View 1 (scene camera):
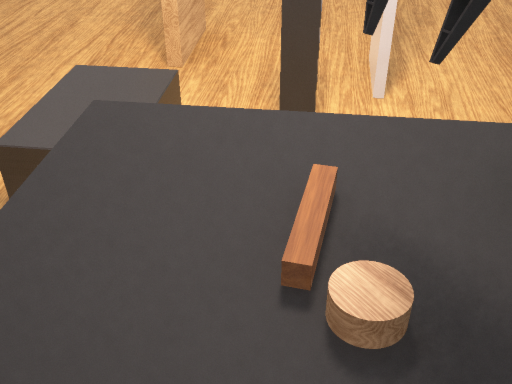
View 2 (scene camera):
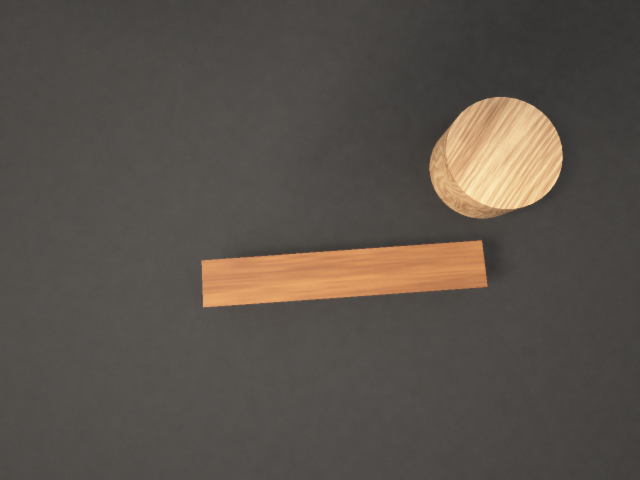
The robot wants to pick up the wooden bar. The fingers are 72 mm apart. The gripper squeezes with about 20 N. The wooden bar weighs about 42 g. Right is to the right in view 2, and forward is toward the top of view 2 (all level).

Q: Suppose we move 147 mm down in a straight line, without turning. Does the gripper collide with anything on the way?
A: Yes
